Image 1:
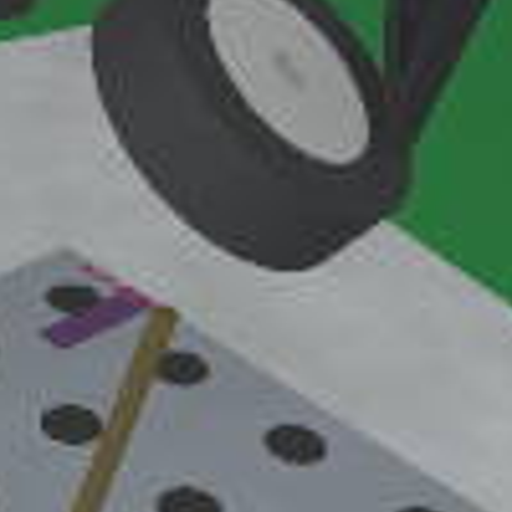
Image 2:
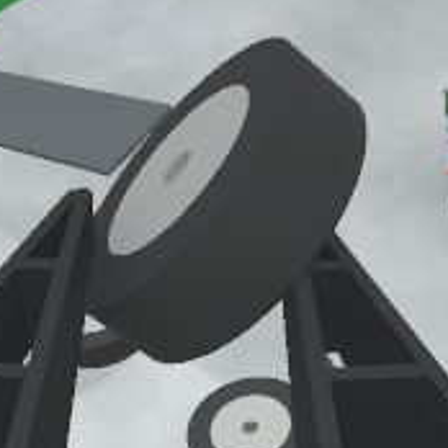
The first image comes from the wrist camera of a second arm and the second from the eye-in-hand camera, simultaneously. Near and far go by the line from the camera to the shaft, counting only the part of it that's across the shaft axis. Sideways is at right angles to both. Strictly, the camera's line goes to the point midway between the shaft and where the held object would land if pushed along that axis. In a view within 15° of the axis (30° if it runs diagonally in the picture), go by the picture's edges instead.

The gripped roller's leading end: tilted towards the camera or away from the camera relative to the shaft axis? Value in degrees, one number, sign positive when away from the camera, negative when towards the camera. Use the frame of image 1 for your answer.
10
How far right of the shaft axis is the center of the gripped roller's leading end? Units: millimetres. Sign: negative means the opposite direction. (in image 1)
-2.5
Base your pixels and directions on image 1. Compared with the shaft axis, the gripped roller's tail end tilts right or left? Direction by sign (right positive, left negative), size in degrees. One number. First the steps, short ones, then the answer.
Leading end at (217, 129)
10 mm back along its center line: (273, 84)
If it were straight, that would be at (245, 59)
The difference has a component of 34.9 px right
At about 8.12 px/mm, that's 34.9 / 8.12 = 4.3 mm
Its tail end leans asin(4.3 / 10) = 25° that way, so its leading end points left
=> 25
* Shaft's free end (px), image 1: (165, 311)
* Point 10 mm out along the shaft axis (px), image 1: (190, 250)
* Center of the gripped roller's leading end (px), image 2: (250, 227)
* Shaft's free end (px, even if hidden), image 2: (299, 332)
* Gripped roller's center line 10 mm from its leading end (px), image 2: (193, 182)
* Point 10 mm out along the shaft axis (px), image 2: (277, 294)
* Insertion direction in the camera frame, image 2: [0.40, 0.75, 0.53]
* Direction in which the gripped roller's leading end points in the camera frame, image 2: [0.74, 0.63, 0.23]
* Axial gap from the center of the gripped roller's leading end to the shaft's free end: 26.6 mm
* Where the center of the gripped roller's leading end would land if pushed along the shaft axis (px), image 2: (315, 337)
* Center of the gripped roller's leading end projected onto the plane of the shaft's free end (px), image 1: (151, 299)
